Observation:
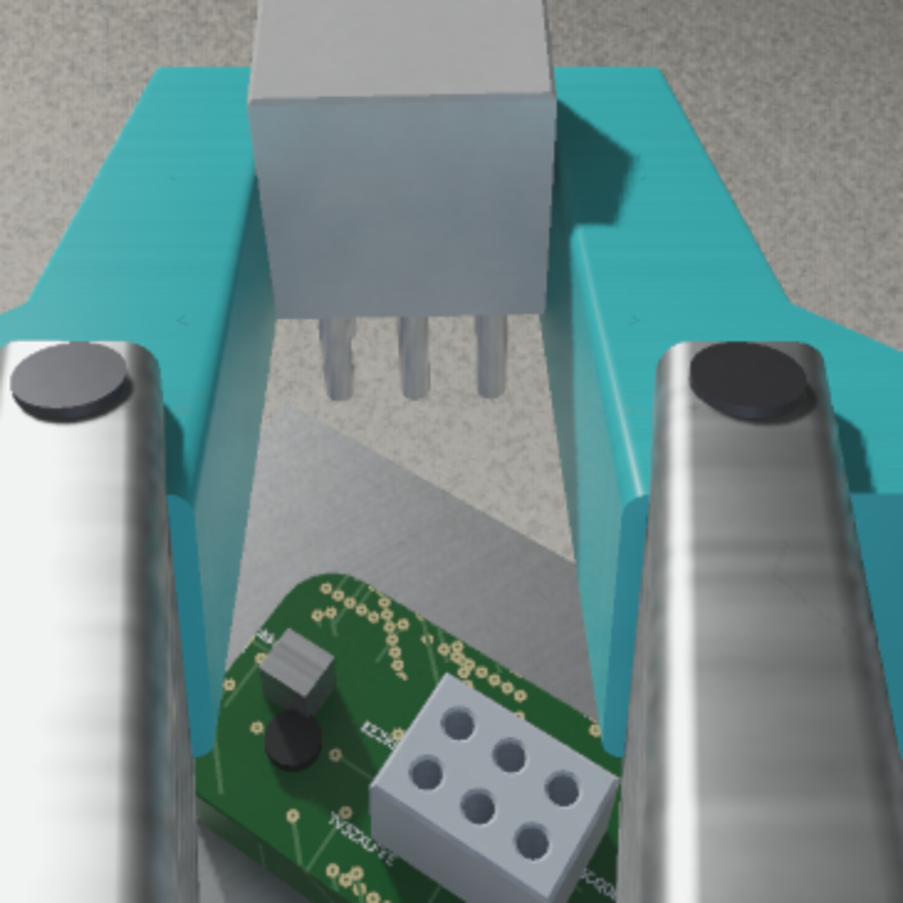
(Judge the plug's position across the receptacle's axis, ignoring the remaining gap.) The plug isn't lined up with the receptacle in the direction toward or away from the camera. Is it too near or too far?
Too far
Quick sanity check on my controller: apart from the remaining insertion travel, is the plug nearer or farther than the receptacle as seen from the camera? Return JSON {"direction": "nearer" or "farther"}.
{"direction": "farther"}
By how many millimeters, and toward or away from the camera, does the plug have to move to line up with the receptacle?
13 mm toward the camera.
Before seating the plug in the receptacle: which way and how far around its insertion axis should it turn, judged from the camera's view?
clockwise 33°
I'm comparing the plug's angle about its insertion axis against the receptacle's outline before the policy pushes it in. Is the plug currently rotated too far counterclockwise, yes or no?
Yes.
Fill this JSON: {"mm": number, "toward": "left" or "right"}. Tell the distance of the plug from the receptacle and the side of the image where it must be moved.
{"mm": 8, "toward": "right"}
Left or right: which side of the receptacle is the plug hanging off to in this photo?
left
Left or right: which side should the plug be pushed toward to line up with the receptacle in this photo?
right
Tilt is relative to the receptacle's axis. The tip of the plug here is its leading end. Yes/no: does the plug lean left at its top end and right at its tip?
yes
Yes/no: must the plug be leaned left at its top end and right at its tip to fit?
no
